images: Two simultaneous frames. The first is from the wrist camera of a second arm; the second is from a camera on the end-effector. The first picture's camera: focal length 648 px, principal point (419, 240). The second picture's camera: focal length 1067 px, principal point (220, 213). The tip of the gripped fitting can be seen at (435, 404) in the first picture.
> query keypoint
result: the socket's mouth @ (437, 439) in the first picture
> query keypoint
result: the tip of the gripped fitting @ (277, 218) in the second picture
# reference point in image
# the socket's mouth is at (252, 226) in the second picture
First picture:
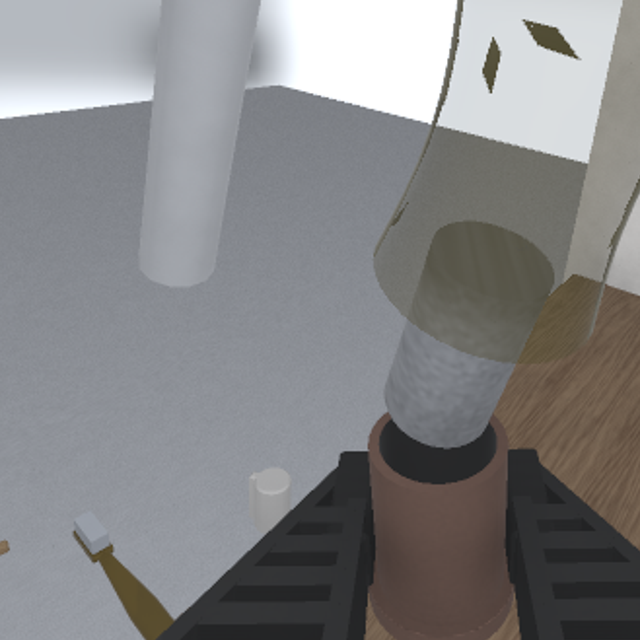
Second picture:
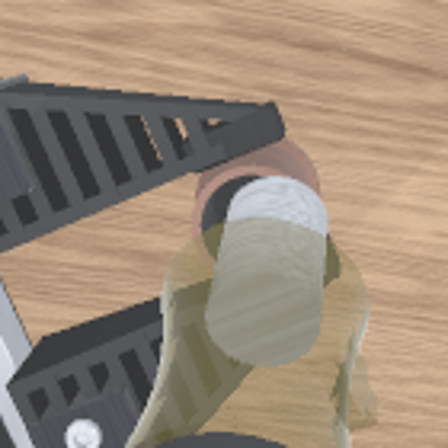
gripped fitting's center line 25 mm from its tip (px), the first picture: (493, 257)
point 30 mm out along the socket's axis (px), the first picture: (432, 224)
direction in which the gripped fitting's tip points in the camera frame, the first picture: [-0.25, 0.80, 0.55]
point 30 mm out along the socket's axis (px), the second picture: (242, 280)
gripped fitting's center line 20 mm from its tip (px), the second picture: (265, 298)
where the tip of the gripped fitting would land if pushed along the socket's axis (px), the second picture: (278, 214)
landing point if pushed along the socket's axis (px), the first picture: (436, 418)
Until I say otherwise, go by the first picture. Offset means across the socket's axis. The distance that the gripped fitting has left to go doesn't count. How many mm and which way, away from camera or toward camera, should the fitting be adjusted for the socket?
4.1 mm toward the camera.
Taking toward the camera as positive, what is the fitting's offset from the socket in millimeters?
-4.1 mm
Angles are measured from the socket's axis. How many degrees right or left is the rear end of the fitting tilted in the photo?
16° right.
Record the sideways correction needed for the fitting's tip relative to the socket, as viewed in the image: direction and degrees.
Right, 16°
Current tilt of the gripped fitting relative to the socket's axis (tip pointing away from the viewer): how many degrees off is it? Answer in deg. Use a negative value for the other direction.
11
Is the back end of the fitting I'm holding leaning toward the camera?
Yes.
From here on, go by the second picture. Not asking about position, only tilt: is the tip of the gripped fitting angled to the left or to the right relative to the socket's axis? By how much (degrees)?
3° right
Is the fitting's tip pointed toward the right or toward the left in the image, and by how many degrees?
Toward the right, 3°
